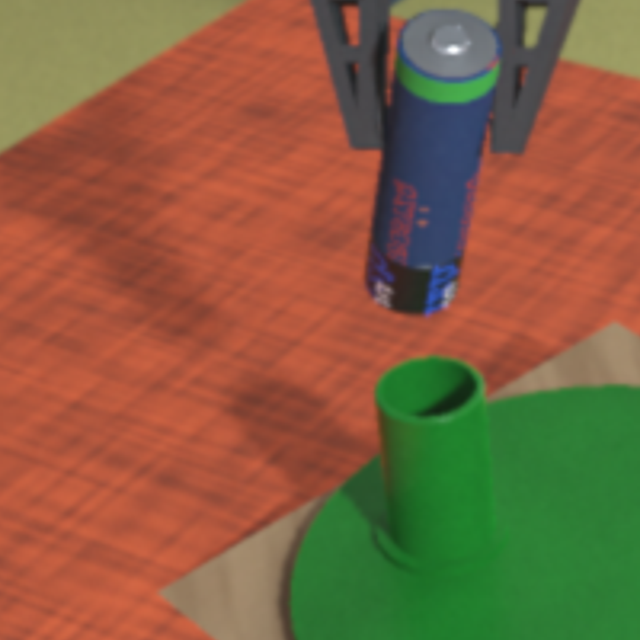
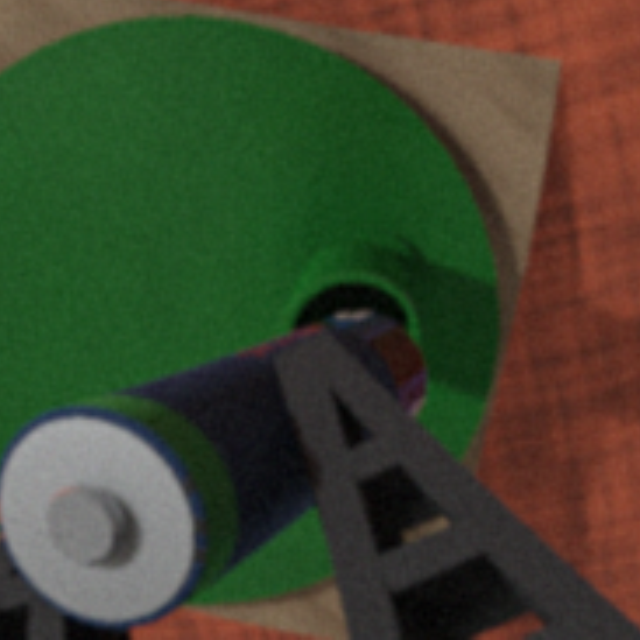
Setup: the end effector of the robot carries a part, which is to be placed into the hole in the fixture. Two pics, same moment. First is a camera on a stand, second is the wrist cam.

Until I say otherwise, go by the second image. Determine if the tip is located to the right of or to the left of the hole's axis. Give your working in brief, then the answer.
Tip at (359, 378), hole at (351, 339)
Gap along the axis ≈ 20.2 mm
Pushed straight in, it lands at (360, 334)
Its miss has a component of 8.7 px to the right
Scale that way ≈ 8.34 px/mm
Offset = 8.7 / 8.34 = 1.0 mm
Answer: right
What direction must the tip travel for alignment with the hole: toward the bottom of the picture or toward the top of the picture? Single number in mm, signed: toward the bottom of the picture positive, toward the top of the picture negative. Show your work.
Tip at (359, 378), hole at (351, 339)
Gap along the axis ≈ 20.2 mm
Pushed straight in, it lands at (360, 334)
Its miss has a component of 4.0 px toward the top of the picture
Scale that way ≈ 7.81 px/mm
Offset = 4.0 / 7.81 = 0.5 mm
Answer: +0.5
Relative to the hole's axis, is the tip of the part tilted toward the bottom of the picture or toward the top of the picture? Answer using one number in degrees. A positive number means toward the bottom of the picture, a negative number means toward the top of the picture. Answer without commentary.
+4
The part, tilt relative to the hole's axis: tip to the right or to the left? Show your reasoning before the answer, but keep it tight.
Tip at (359, 378)
50 mm back along its center line: (91, 522)
If it were straight, that would be at (347, 611)
The difference has a component of 265.0 px to the left
At about 18.25 px/mm, that's 265.0 / 18.25 = 14.5 mm
Its tail end leans asin(14.5 / 50) = 17° that way, so its tip points to the right
Answer: right
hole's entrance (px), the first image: (428, 387)
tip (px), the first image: (410, 281)
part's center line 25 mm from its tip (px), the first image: (429, 168)
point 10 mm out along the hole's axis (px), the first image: (423, 335)
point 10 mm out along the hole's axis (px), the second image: (350, 359)
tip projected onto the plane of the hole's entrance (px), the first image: (421, 387)
